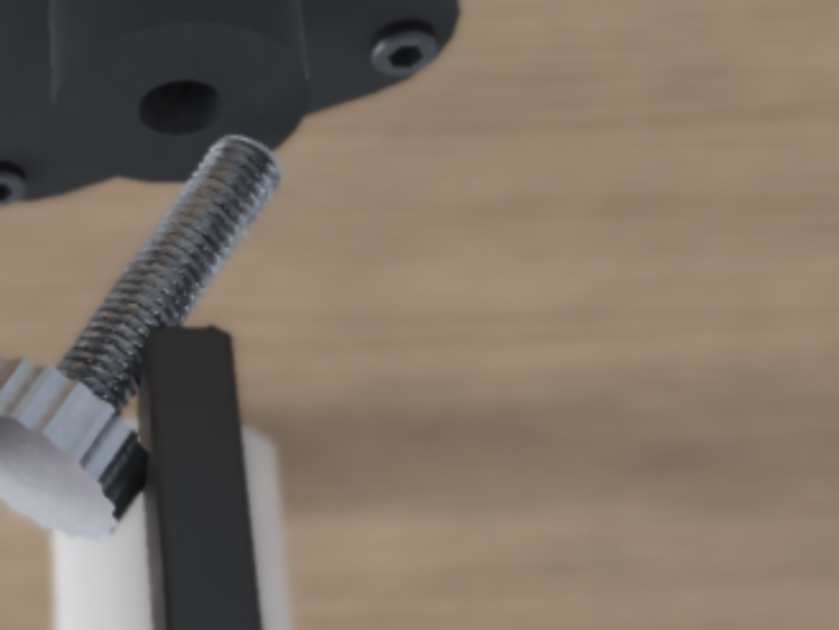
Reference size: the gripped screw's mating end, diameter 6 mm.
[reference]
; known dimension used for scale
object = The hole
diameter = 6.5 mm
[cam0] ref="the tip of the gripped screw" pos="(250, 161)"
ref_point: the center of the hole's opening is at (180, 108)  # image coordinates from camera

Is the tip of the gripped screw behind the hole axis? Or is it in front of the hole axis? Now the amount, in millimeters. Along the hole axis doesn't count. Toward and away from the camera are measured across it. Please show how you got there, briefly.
Leading end at (250, 161), hole at (180, 108)
Gap along the axis ≈ 2.9 mm
Pushed straight in, it lands at (247, 130)
Its miss has a component of 29.7 px away from the viewer
Scale that way ≈ 8.14 px/mm
Offset = 29.7 / 8.14 = 3.6 mm
Final answer: Behind, 3.6 mm
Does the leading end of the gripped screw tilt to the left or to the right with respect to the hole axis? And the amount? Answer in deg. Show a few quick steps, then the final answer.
Leading end at (250, 161)
30 mm back along its center line: (41, 458)
If it were straight, that would be at (282, 518)
The difference has a component of 235.9 px to the left
At about 14.47 px/mm, that's 235.9 / 14.47 = 16.3 mm
Its tail end leans asin(16.3 / 30) = 33° that way, so its leading end points to the right
Final answer: Right, 33 degrees
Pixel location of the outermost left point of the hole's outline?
(137, 113)
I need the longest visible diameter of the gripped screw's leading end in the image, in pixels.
76 px
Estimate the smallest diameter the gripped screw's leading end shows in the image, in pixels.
44 px
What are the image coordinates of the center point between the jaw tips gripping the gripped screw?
(49, 357)
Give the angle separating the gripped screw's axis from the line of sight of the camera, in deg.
55 degrees
